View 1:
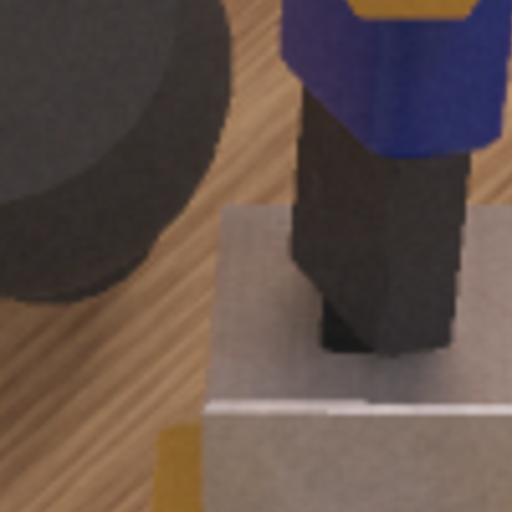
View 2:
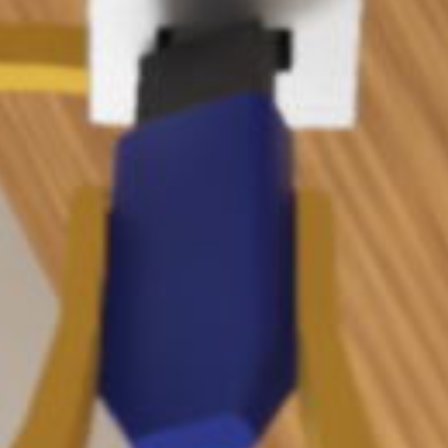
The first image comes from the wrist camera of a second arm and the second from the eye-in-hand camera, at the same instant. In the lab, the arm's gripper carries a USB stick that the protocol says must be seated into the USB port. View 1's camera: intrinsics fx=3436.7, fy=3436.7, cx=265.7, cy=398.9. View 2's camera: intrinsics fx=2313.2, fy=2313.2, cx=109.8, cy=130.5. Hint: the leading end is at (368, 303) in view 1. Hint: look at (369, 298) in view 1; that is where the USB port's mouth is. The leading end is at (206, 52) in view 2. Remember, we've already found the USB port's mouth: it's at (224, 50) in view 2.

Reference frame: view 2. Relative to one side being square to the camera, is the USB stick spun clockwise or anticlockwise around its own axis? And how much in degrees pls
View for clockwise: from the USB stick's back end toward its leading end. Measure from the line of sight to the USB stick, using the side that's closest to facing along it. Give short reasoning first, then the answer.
Across its leading end, its midline runs from (146, 73) to (268, 32)
Square to the camera, that would run from (140, 50) to (273, 54)
So it's rolled about 25° anticlockwise
Answer: 25° anticlockwise
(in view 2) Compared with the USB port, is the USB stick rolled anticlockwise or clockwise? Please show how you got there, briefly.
Across its leading end, its midline runs from (146, 73) to (268, 32)
Matched to the USB port, that would run from (140, 51) to (273, 54)
So it's rolled about 25° anticlockwise
Answer: anticlockwise
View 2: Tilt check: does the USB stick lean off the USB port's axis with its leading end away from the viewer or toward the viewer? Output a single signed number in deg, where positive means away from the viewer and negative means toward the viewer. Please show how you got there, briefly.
If it were straight, the USB stick would be seen about 34° from end-on
It's seen about 38° from end-on
Its back end leans 38 - 34 = 4° away from the viewer, so its leading end points toward the viewer
Answer: -4
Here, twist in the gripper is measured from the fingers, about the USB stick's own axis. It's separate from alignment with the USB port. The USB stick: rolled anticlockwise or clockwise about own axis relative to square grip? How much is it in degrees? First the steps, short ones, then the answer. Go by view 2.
Across its leading end, its midline runs from (146, 73) to (268, 32)
Square in the fingers, that would run from (140, 51) to (273, 54)
So it's rolled about 25° anticlockwise
Answer: 25° anticlockwise
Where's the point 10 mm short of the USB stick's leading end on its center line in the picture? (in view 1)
(383, 134)
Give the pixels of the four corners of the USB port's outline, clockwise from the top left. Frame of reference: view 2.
(154, 25), (295, 28), (293, 75), (154, 72)
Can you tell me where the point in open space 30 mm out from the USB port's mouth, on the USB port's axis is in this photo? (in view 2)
(222, 261)
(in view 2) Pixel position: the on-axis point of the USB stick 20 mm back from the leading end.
(202, 201)
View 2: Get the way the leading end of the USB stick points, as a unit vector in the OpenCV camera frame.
[0.05, -0.64, 0.76]
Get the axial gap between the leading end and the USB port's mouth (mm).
0.5
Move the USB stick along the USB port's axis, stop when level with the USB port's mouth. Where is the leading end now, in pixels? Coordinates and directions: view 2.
(206, 49)
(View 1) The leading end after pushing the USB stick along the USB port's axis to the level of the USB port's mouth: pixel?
(368, 311)
